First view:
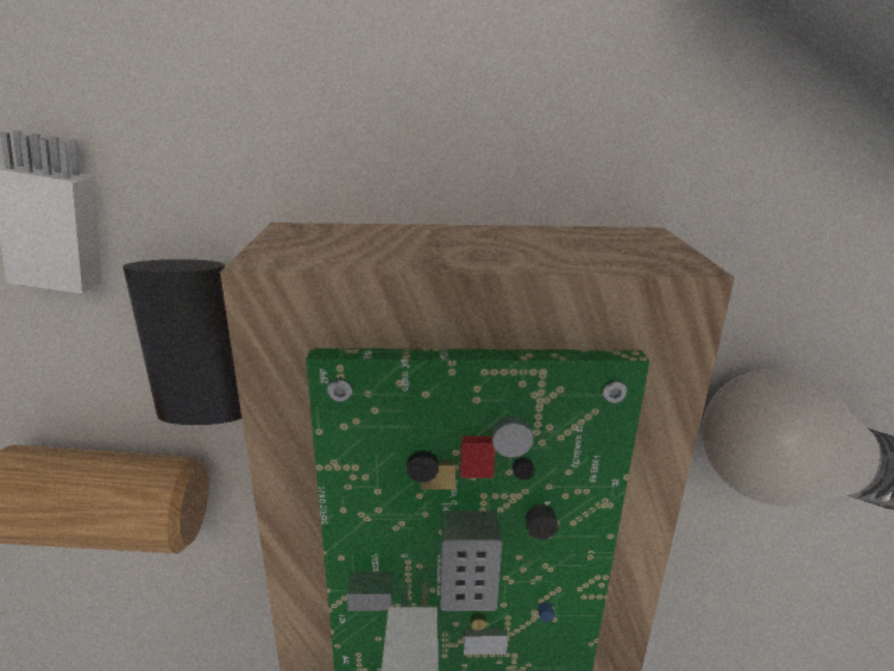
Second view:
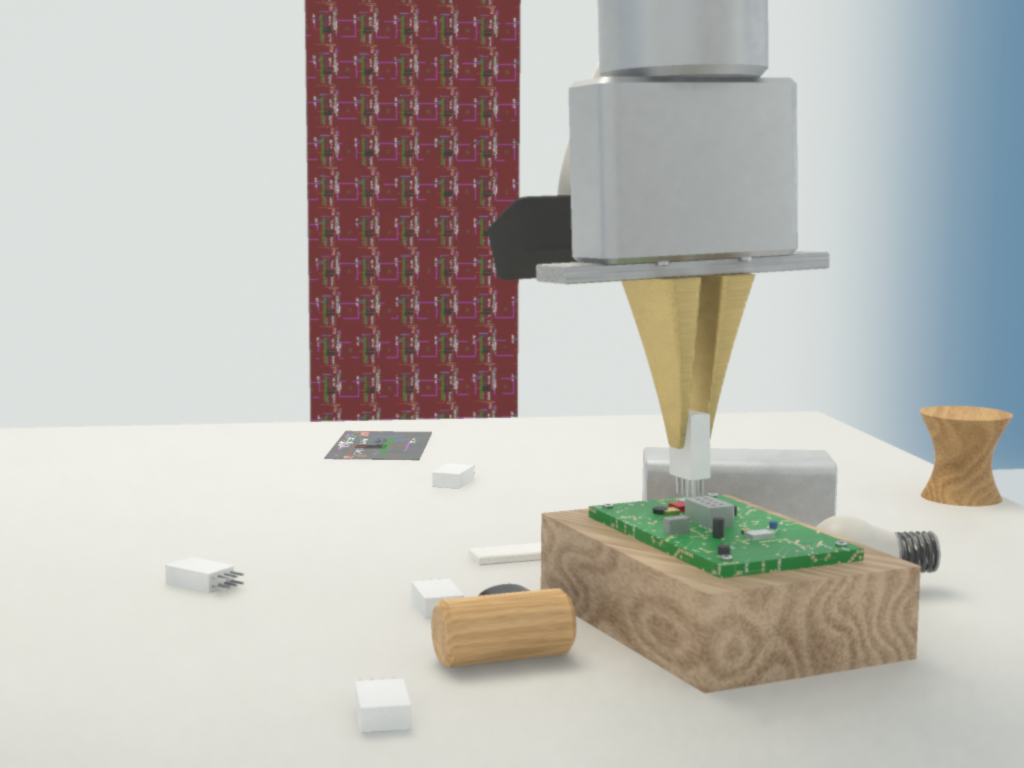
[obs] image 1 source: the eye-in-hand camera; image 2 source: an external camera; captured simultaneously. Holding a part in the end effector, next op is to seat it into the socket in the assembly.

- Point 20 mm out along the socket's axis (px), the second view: x=710, y=448
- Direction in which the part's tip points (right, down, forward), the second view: [0.03, 0.99, 0.13]
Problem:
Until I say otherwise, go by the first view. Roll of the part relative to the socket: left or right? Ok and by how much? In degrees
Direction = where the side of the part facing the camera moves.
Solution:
Left, 1 degree
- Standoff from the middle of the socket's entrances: 4.1 mm
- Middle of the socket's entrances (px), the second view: x=709, y=501
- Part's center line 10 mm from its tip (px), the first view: x=412, y=656
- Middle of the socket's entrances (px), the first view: x=470, y=577
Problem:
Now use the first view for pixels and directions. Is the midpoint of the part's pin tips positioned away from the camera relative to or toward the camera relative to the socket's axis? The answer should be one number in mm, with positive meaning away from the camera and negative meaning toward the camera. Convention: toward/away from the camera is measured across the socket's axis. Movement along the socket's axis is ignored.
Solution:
+2.5
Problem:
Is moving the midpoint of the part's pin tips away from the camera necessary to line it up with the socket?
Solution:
No
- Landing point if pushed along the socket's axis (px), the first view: x=416, y=588
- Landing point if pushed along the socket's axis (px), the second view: x=689, y=505
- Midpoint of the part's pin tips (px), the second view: x=690, y=494
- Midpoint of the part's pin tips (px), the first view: x=415, y=606
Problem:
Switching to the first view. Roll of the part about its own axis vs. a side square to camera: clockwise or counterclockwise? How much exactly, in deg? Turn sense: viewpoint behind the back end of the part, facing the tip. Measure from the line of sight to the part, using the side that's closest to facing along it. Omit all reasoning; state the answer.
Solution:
Counterclockwise, 4 degrees
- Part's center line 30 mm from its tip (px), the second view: x=688, y=412
